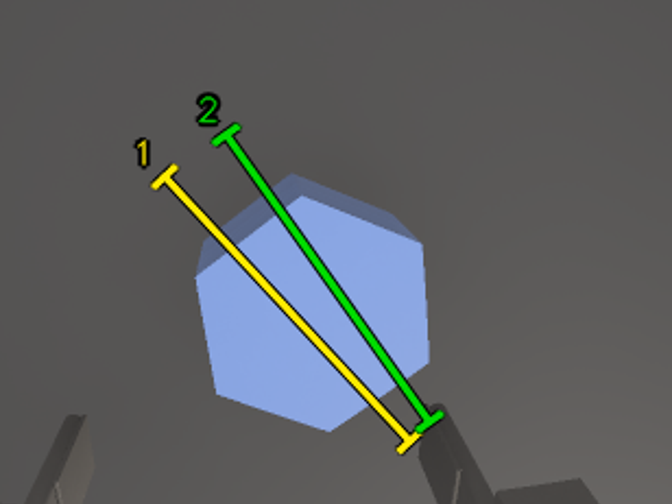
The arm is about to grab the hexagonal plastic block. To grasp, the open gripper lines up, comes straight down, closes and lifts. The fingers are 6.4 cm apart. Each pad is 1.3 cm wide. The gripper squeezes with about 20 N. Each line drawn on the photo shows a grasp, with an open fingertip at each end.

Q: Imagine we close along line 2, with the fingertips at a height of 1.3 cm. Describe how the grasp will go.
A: It's held firmly, and lifts cleanly.
